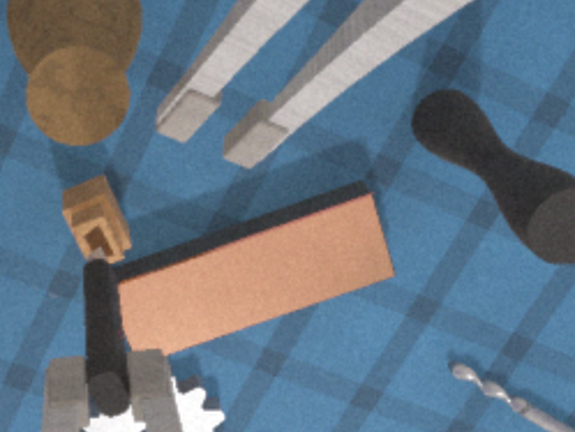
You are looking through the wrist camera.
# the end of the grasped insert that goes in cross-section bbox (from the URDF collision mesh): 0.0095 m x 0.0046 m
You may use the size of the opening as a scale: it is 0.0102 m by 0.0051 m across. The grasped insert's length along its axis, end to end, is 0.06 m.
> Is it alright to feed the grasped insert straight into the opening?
Yes. It's lined up and straight, so push it straight in.
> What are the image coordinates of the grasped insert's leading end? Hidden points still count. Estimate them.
[99, 263]
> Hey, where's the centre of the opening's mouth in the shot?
[98, 243]
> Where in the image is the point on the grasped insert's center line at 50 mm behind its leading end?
[107, 367]
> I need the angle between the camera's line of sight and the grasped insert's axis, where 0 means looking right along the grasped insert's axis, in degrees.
27°
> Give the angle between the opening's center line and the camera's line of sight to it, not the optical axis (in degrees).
26°
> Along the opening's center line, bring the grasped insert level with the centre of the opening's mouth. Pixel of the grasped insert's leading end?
[98, 243]
